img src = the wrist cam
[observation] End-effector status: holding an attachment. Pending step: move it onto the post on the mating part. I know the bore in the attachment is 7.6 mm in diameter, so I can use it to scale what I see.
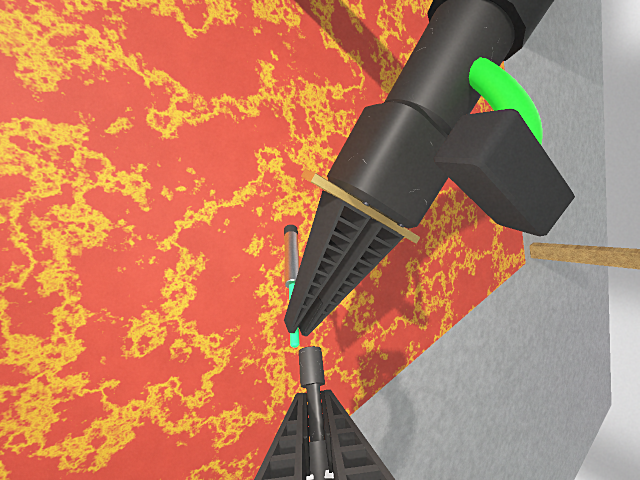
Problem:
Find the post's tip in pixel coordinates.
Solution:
(294, 346)
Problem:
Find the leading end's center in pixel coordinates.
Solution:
(309, 349)
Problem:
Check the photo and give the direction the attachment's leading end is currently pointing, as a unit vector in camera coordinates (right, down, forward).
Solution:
[-0.11, -0.78, 0.61]
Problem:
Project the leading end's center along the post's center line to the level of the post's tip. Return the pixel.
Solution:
(306, 309)
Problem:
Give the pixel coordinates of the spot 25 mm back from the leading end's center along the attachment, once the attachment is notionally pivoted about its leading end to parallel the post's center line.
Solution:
(313, 401)
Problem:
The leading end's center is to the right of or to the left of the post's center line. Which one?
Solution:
Right
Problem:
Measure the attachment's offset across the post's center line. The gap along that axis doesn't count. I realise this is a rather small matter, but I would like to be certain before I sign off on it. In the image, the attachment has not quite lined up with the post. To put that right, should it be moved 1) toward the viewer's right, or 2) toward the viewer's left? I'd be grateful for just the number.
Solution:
2
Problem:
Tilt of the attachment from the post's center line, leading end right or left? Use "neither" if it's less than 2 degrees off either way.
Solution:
neither
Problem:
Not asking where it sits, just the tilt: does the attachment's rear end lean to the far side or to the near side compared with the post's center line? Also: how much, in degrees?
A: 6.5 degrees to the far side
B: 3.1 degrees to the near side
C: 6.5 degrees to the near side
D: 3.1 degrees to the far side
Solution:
A
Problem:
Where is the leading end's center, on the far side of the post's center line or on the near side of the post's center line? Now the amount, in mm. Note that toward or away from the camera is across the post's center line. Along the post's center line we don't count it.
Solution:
53.1 mm to the near side
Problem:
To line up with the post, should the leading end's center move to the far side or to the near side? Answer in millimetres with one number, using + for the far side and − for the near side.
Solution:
53.1
